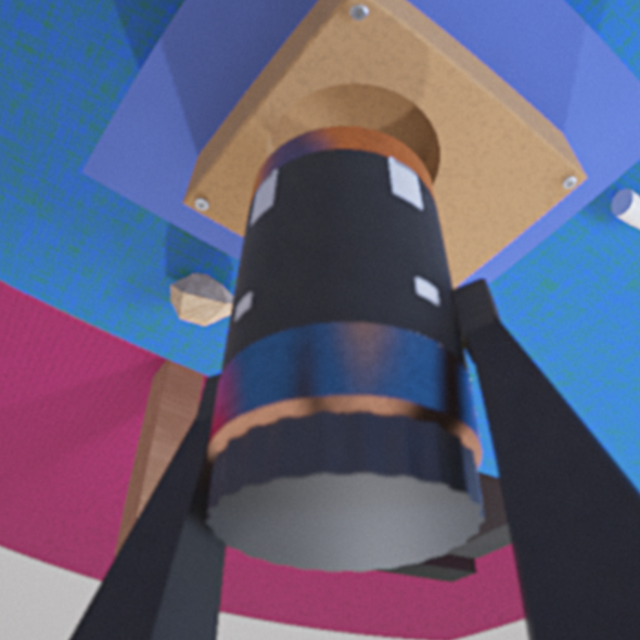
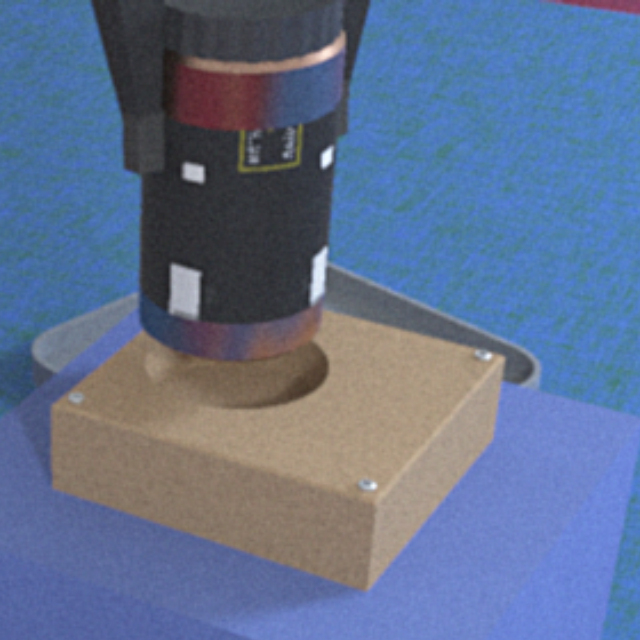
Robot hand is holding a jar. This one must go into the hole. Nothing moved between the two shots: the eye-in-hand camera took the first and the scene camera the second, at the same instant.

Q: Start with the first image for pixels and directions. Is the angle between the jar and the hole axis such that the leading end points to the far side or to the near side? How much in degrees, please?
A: 0°
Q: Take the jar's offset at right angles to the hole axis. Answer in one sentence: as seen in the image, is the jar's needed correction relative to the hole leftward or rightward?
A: Its needed correction is rightward.
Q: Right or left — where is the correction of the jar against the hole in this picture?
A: Right
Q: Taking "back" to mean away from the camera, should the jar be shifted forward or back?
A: forward
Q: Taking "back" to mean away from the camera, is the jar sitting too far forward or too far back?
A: too far back
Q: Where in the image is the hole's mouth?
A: (353,162)
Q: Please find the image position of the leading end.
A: (342,200)
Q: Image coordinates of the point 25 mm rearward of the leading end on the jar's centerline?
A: (343,256)
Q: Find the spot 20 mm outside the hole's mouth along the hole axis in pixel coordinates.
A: (355,199)
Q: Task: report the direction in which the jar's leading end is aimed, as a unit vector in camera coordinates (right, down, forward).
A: [0.01, -0.63, 0.78]
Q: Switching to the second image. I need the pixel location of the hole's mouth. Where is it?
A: (236,362)
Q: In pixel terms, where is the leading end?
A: (229,321)
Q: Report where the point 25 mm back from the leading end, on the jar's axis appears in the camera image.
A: (233,247)
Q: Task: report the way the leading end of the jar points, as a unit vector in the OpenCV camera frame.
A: [0.04, 0.82, 0.57]
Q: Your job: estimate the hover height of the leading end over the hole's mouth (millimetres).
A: 16.7
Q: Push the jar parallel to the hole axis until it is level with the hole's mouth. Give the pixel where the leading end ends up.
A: (226,368)
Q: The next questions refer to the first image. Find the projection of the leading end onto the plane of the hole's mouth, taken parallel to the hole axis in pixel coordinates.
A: (342,170)
